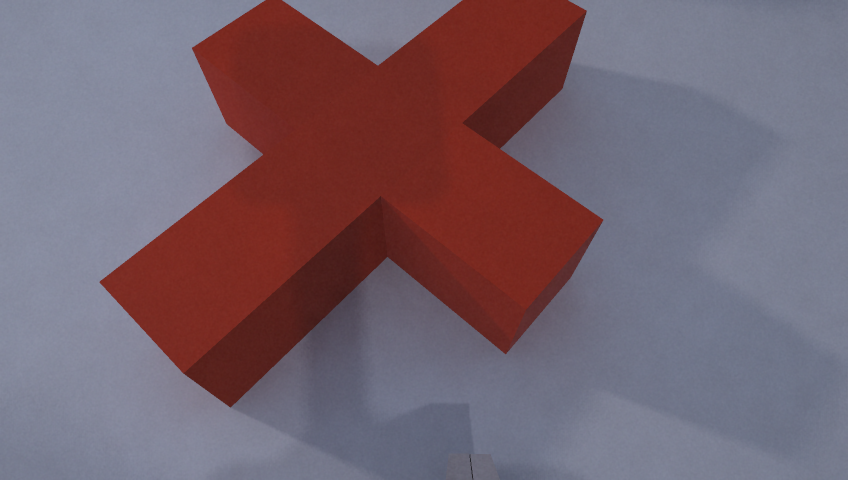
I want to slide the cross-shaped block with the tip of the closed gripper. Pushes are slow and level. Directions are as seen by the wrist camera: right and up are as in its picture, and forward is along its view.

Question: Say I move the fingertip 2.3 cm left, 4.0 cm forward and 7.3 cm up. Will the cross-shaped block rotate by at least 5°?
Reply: No.

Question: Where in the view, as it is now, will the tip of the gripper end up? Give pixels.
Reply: (374, 147)

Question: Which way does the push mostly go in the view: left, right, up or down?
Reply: up

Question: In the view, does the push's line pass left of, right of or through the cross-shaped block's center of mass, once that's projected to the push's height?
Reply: Through it
